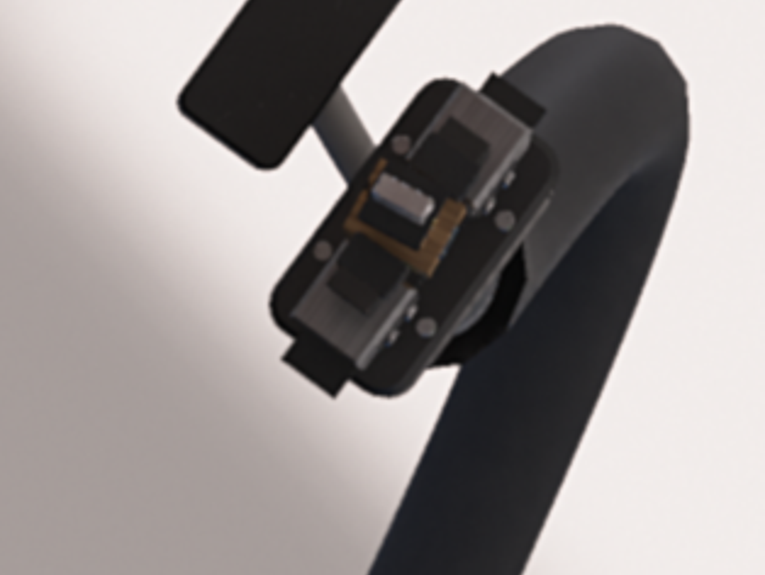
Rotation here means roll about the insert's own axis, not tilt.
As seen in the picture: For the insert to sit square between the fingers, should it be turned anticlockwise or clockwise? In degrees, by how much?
Clockwise, 7 degrees
